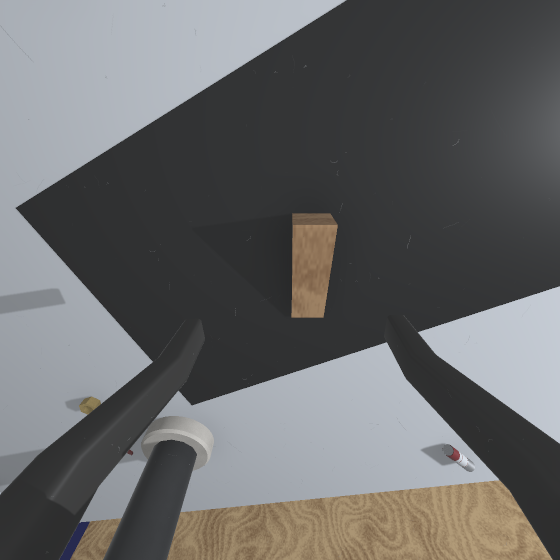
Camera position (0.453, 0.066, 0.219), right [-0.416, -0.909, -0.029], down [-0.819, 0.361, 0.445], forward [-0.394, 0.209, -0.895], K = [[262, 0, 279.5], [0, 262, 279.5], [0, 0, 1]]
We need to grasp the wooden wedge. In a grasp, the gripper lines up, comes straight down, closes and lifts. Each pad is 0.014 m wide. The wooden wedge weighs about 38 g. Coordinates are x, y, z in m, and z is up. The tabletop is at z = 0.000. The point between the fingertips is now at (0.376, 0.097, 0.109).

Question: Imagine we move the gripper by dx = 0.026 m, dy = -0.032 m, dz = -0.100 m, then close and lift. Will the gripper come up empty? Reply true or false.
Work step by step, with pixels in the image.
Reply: Open fingertips: (256, 215) and (375, 211)
Their height above the table: 0.009 m
Way in: clear.
The fingers overlap it by 0.028 m from their tips.
Width at the pads: 0.030 m
Once gripped, the pads press on it head-on.
Weight: about 38 g
Center of mass: (310, 259), 0.035 m horizontally from the middle of where it's gripped
The pads can hold that.
Answer: false

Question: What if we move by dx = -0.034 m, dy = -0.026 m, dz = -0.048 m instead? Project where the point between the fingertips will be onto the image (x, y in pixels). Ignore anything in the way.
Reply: (343, 311)

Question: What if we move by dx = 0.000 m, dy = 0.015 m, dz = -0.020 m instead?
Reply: (268, 316)
